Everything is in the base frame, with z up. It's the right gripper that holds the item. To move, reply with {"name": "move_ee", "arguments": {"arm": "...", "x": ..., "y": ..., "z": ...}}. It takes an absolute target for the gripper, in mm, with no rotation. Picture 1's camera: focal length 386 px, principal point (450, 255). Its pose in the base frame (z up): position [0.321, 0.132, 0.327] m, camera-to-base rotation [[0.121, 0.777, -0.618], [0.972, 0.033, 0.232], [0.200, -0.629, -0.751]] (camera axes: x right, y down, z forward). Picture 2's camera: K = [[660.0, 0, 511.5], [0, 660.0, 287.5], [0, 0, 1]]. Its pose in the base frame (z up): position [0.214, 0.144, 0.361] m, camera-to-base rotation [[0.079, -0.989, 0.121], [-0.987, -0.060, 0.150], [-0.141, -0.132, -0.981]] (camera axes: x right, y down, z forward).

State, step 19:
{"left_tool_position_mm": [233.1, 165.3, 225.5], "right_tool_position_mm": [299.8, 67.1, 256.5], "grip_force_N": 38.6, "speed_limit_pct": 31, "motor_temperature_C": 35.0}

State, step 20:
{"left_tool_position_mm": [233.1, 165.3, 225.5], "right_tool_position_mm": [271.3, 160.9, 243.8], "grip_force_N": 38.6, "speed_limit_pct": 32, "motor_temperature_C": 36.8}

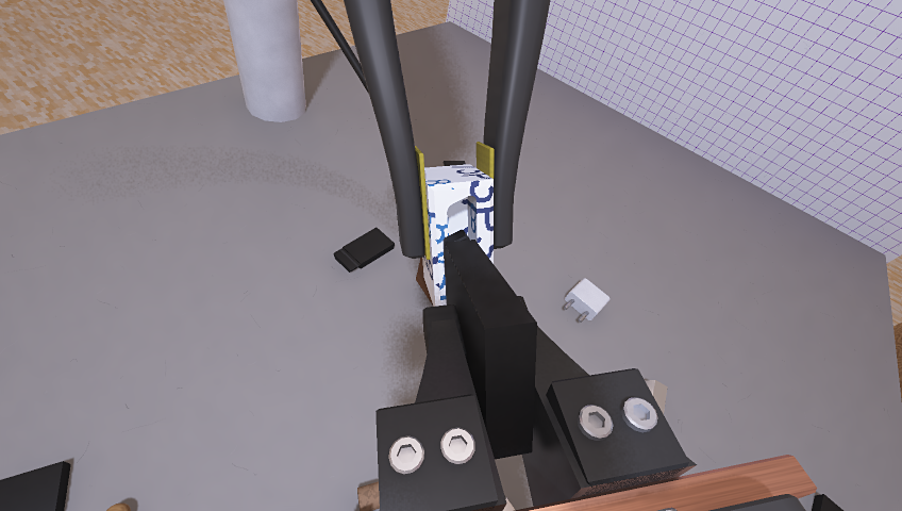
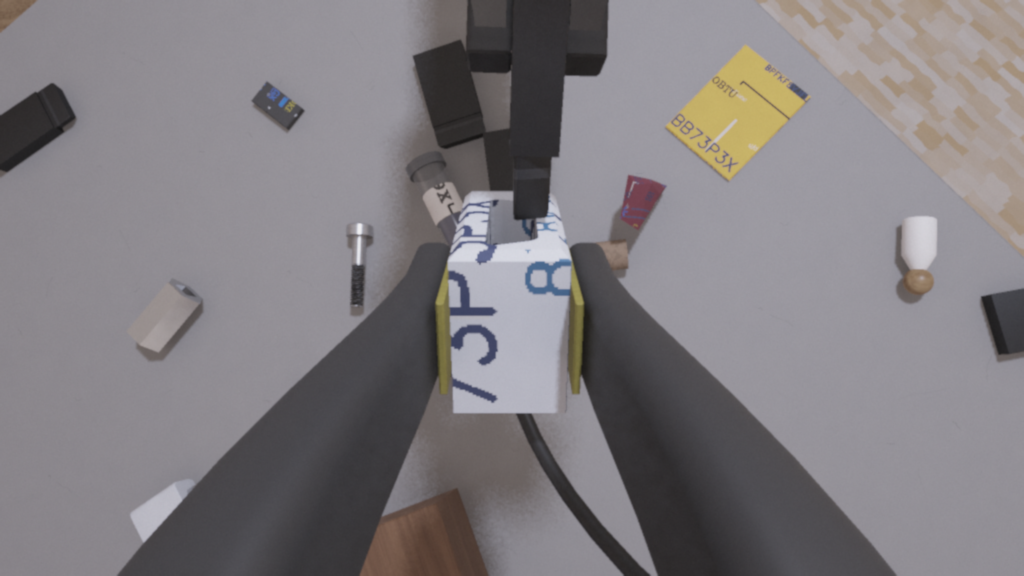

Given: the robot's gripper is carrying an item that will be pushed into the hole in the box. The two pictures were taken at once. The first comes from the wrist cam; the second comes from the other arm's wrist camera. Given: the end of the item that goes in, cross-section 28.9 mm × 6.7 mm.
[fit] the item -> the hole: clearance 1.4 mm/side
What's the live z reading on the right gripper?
243.8 mm
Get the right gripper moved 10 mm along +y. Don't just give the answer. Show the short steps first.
Now at [271.3, 160.9, 243.8]
Move by [0.0, 10.0, 0.0]
x: 271.3 + 0.0 = 271.3
y: 160.9 + 10.0 = 170.9
z: 243.8 + 0.0 = 243.8
So: {"name": "move_ee", "arguments": {"arm": "right", "x": 271.3, "y": 170.9, "z": 243.8}}
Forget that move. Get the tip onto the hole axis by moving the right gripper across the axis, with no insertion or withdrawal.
{"name": "move_ee", "arguments": {"arm": "right", "x": 267.1, "y": 163.0, "z": 251.3}}
